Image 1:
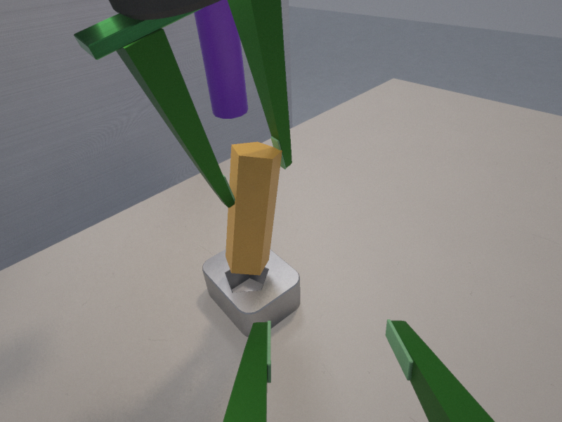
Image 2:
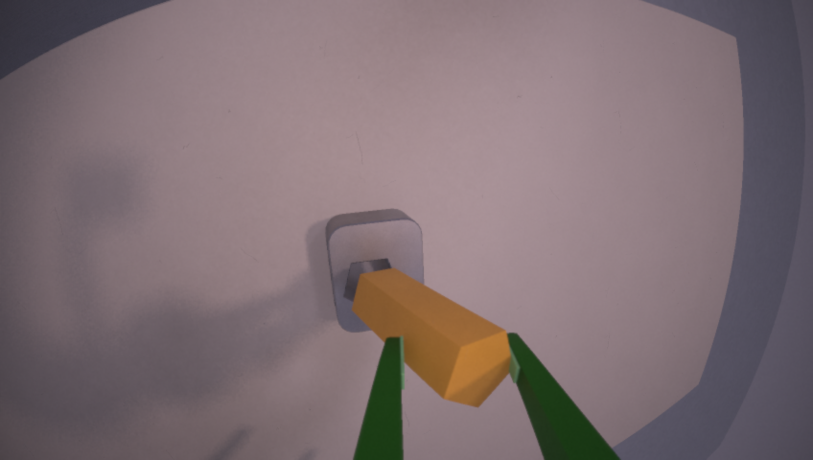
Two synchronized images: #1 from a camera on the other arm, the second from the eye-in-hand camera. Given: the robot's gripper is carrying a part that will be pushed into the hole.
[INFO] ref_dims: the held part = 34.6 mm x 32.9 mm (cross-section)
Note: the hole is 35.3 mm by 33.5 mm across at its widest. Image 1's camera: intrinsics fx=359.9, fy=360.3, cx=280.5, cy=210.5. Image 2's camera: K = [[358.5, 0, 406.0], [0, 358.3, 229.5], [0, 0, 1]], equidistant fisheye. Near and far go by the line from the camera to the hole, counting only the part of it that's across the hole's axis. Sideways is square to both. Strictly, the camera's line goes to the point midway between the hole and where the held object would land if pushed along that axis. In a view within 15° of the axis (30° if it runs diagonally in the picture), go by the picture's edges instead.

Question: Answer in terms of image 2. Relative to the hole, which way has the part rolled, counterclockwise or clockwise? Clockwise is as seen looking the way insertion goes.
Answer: Clockwise

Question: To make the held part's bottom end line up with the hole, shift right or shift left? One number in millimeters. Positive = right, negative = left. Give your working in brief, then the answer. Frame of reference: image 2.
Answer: Tip at (378, 294), hole at (371, 284)
Gap along the axis ≈ 15.3 mm
Pushed straight in, it lands at (374, 284)
Its miss has a component of 2.1 px right
Scale that way ≈ 1.62 px/mm
Offset = 2.1 / 1.62 = 1.3 mm
So: -1.3

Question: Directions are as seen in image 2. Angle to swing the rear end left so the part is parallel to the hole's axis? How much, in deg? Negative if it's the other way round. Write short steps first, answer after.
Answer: Tip at (378, 294)
50 mm back along its center line: (424, 329)
If it were straight, that would be at (400, 339)
The difference has a component of 26.2 px right
At about 2.18 px/mm, that's 26.2 / 2.18 = 12.0 mm
Its rear end leans asin(12.0 / 50) = 14° that way, so its tip points left
So: 14

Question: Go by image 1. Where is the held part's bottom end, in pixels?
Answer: (246, 262)

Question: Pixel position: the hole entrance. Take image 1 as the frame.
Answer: (246, 276)

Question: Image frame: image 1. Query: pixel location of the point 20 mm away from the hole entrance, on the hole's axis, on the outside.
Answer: (244, 258)

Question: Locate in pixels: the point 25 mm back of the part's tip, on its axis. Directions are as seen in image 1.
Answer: (249, 235)

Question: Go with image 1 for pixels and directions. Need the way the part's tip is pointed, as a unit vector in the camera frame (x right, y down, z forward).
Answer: [-0.11, 0.88, 0.46]

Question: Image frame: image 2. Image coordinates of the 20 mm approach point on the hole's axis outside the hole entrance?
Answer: (377, 297)

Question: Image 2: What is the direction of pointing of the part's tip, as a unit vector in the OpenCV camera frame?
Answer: [-0.48, -0.17, 0.86]

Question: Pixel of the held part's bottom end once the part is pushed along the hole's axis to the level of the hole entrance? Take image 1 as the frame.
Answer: (248, 275)

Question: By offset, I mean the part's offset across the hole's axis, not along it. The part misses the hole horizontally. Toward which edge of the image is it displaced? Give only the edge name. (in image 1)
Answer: right

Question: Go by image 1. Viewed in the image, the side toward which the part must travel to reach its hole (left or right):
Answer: Left
